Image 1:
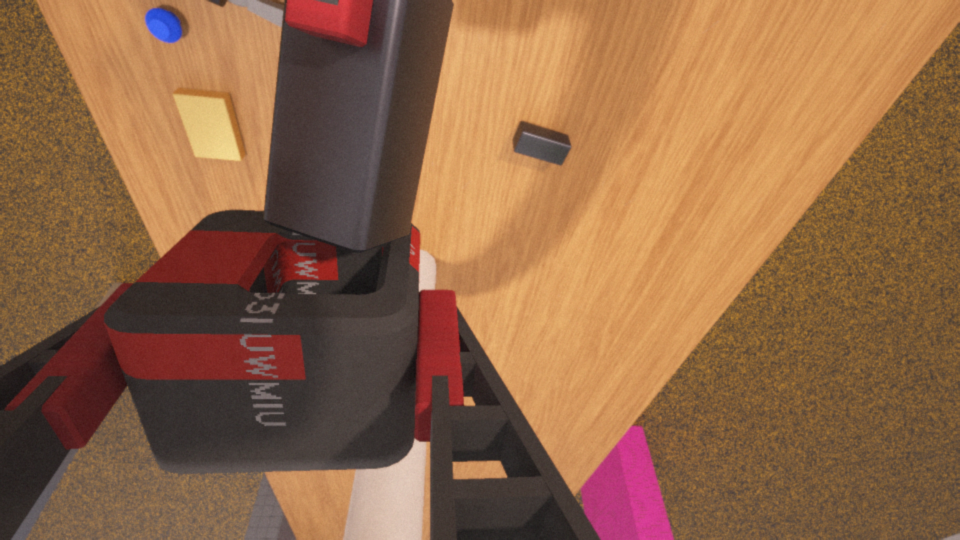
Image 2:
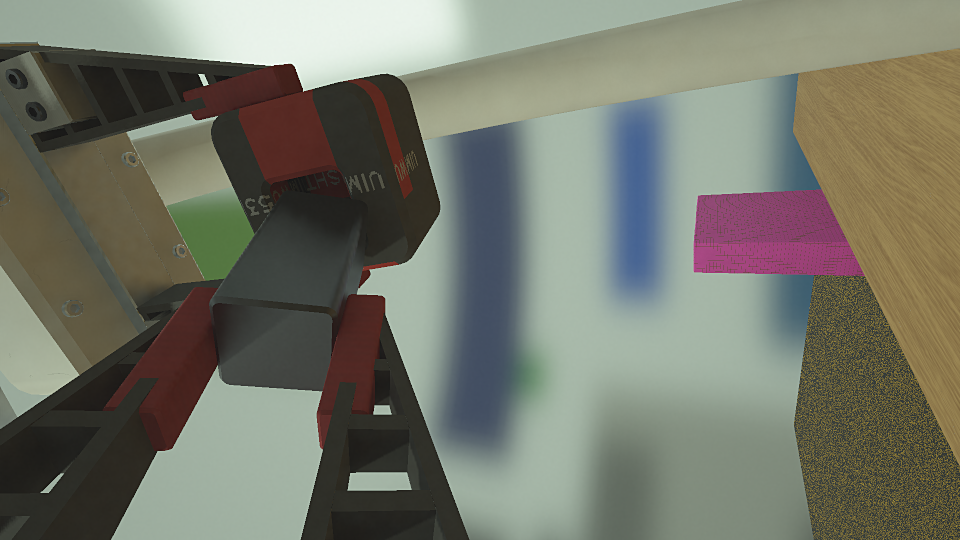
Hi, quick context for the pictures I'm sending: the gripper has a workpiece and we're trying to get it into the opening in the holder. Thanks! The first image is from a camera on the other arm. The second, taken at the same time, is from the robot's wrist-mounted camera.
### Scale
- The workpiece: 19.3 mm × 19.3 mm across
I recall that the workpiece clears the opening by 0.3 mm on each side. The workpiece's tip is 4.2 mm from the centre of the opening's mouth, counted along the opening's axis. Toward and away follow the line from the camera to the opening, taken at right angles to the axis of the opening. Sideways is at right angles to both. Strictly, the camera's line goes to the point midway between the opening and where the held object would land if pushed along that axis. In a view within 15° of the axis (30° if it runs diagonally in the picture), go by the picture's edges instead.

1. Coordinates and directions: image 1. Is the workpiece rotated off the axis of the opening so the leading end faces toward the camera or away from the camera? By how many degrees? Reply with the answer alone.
toward, 8 degrees
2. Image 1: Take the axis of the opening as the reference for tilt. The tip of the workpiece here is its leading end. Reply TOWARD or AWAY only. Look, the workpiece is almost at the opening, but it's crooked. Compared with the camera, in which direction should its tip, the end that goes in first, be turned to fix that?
AWAY
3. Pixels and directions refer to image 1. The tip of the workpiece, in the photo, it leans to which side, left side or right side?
left
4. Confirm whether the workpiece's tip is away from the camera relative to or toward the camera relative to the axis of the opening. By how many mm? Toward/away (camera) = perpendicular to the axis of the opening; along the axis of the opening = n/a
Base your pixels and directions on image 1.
away, 3 mm
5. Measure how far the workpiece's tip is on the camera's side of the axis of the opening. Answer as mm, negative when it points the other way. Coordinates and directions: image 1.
-3
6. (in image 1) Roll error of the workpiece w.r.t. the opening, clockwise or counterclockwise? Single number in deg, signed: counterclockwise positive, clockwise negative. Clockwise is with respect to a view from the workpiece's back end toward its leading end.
-25
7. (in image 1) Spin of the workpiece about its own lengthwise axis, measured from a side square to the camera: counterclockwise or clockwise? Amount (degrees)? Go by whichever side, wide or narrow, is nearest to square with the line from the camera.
clockwise, 31 degrees
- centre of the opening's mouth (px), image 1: [322, 259]
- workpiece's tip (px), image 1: [340, 230]
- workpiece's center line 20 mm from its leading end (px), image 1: [357, 116]
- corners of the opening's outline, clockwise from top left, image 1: [279, 233], [384, 237], [374, 290], [243, 287]
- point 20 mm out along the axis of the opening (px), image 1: [312, 146]
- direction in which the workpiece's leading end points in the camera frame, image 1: [-0.23, 0.93, 0.30]
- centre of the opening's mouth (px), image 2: [315, 216]
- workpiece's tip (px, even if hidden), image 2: [325, 230]
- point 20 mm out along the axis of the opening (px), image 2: [272, 248]
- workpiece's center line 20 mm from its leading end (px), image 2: [305, 277]
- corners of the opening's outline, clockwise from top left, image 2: [263, 185], [337, 169], [365, 246], [295, 259]
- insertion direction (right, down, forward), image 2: [0.13, -0.44, 0.89]
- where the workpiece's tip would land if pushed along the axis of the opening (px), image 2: [332, 224]
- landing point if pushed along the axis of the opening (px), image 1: [342, 250]
